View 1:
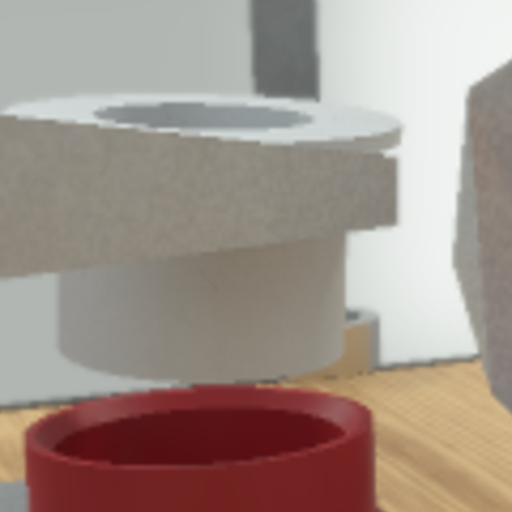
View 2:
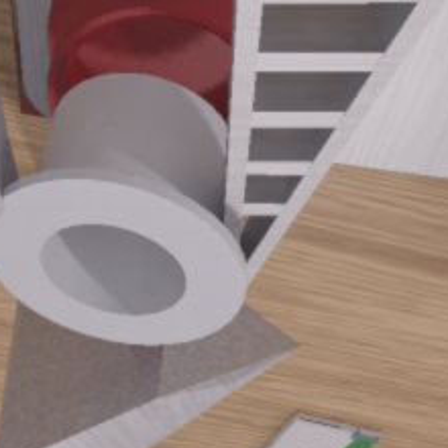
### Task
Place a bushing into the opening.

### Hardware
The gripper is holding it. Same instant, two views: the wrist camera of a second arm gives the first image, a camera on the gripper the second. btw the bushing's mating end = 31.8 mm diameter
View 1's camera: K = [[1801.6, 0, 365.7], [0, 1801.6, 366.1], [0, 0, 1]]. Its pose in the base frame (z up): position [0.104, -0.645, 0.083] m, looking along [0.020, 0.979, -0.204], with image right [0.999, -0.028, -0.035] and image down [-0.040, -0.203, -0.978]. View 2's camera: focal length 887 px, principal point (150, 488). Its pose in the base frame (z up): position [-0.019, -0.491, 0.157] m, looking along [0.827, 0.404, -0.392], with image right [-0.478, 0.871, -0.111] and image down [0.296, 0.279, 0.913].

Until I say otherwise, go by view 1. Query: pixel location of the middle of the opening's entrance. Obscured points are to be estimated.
(199, 423)
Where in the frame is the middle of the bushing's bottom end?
(201, 346)
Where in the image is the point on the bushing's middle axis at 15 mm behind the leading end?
(203, 213)
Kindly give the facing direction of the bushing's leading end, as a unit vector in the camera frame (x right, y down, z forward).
[-0.03, 0.97, 0.25]
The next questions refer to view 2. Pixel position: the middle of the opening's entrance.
(159, 108)
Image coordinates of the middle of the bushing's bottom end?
(143, 148)
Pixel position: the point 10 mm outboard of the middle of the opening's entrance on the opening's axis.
(152, 152)
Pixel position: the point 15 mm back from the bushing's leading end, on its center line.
(126, 219)
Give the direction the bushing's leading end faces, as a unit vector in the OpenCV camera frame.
[0.19, -0.92, 0.35]
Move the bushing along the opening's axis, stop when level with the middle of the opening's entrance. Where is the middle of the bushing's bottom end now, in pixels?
(149, 107)
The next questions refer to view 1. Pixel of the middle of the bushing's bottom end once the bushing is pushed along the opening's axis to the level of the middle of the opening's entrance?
(206, 426)
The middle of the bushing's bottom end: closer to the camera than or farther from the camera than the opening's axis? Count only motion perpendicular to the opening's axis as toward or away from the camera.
Closer
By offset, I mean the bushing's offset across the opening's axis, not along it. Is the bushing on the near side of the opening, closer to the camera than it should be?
Yes
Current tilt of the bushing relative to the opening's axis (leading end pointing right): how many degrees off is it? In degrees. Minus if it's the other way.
-4
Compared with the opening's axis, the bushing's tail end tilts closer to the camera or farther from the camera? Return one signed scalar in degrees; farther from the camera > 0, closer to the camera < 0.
-3
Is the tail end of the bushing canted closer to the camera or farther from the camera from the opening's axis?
Closer
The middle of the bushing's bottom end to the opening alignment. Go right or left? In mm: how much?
1 mm left
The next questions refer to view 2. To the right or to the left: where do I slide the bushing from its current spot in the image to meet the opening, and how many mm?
To the right, 2 mm
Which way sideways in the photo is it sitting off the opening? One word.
left
